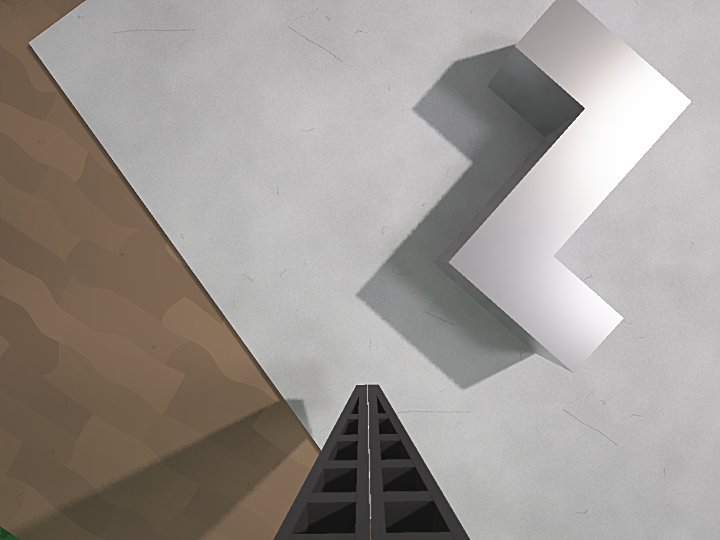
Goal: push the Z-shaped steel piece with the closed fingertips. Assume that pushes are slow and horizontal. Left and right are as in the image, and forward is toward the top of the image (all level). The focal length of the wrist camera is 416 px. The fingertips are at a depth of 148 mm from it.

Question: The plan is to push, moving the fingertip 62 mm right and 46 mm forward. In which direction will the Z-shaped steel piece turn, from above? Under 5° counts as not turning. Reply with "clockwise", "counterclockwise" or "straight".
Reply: counterclockwise

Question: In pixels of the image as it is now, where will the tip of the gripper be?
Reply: (544, 278)

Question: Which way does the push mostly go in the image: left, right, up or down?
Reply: right

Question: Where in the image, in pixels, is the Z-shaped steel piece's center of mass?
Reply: (548, 190)

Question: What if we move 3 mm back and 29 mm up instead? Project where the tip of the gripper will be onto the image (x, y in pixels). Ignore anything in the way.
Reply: (368, 452)

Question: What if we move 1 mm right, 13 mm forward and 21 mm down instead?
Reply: (370, 358)

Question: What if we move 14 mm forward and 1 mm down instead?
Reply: (368, 368)

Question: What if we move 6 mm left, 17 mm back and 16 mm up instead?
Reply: (348, 478)

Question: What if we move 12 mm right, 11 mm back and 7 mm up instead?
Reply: (404, 445)
